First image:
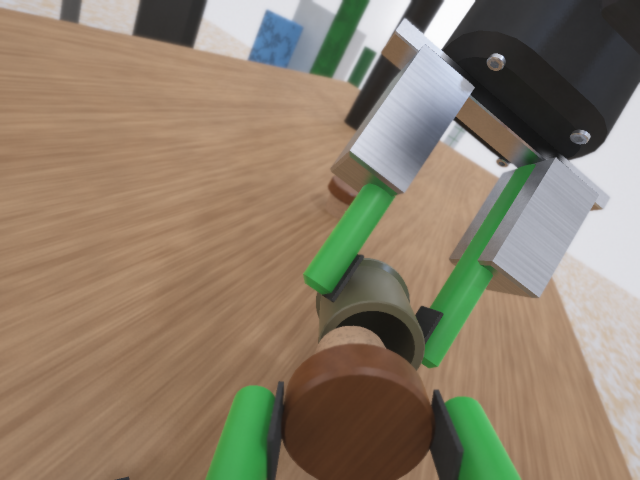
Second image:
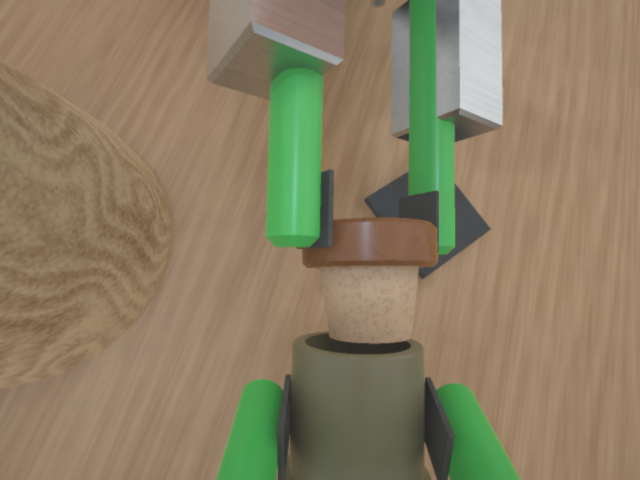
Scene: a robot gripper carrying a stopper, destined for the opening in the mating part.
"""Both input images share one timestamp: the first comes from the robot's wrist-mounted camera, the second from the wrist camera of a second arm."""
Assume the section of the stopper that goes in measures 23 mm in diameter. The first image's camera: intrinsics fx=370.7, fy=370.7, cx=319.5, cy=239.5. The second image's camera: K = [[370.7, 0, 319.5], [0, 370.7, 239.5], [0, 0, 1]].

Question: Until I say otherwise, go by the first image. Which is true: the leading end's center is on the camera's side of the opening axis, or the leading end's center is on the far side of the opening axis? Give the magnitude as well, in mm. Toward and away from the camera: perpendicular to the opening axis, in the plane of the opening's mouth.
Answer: far side, 1 mm
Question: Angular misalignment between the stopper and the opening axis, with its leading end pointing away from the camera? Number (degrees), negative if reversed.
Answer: -2
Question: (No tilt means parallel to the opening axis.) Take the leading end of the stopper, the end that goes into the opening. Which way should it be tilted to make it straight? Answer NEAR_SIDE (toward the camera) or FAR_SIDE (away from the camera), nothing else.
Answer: FAR_SIDE
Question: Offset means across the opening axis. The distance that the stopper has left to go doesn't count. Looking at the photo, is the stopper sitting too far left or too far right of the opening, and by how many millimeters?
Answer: Too far left, 6 mm
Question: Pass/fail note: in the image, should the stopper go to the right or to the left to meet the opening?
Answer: To the right
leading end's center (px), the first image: [350, 356]
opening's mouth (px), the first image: [371, 349]
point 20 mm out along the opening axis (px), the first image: [380, 401]
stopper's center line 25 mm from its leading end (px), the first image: [357, 430]
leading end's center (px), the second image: [369, 336]
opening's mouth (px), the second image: [357, 342]
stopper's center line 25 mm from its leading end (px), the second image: [367, 231]
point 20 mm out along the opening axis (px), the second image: [358, 253]
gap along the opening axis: 1 mm
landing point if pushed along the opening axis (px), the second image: [369, 338]
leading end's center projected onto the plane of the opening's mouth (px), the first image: [350, 355]
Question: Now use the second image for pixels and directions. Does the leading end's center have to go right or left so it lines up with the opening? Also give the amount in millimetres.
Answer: left, 3 mm
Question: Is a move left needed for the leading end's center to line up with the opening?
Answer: yes
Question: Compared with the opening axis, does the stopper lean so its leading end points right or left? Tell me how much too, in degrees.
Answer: right, 2°
